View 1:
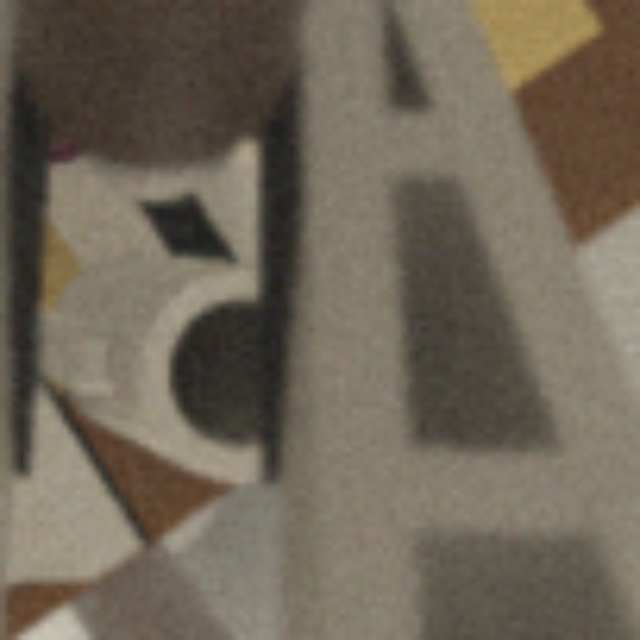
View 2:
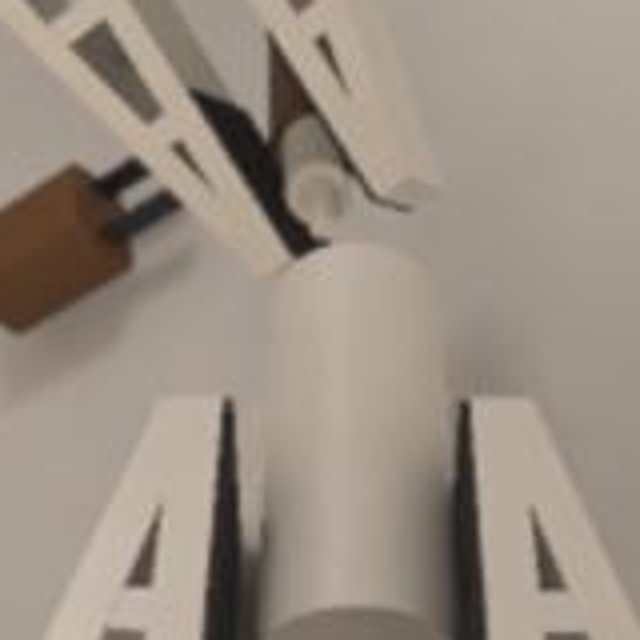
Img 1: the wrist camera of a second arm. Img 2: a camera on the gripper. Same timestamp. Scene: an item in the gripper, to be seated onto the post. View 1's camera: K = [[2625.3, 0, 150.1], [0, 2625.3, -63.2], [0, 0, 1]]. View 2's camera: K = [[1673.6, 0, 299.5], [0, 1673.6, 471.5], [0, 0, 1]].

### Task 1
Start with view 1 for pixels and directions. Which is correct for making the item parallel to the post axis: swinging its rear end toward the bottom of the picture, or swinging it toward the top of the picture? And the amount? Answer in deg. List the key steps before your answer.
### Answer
Leading end at (241, 372)
30 mm back along its center line: (144, 343)
If it were straight, that would be at (224, 429)
The difference has a component of 83.9 px toward the top of the picture
At about 15.03 px/mm, that's 83.9 / 15.03 = 5.6 mm
Its rear end leans asin(5.6 / 30) = 11° that way, so its leading end points toward the bottom of the picture
So: 11° down

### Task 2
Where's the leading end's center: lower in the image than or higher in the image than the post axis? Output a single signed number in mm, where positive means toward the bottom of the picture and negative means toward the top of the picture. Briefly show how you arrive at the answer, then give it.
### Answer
Leading end at (241, 372), post at (154, 168)
Gap along the axis ≈ 33.8 mm
Pushed straight on, it lands at (270, 275)
Its miss has a component of 106.7 px toward the bottom of the picture
Scale that way ≈ 22.56 px/mm
Offset = 106.7 / 22.56 = 4.7 mm
So: +4.7

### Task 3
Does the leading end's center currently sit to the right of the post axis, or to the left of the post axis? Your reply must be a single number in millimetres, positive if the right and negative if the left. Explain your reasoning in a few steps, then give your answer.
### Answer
Leading end at (241, 372), post at (154, 168)
Gap along the axis ≈ 33.8 mm
Pushed straight on, it lands at (270, 275)
Its miss has a component of 115.2 px to the right
Scale that way ≈ 22.8 px/mm
Offset = 115.2 / 22.8 = 5.1 mm
So: +5.1

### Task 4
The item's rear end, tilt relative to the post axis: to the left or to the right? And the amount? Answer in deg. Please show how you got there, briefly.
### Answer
Leading end at (241, 372)
30 mm back along its center line: (144, 343)
If it were straight, that would be at (224, 429)
The difference has a component of 79.5 px to the left
At about 14.92 px/mm, that's 79.5 / 14.92 = 5.3 mm
Its rear end leans asin(5.3 / 30) = 10° that way, so its leading end points to the right
So: 10° left
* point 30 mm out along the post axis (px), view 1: (151, 277)
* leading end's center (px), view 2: (356, 307)
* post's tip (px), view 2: (322, 227)
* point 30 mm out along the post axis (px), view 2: (333, 369)
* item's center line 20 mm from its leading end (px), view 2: (356, 503)
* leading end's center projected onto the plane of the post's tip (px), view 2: (339, 156)
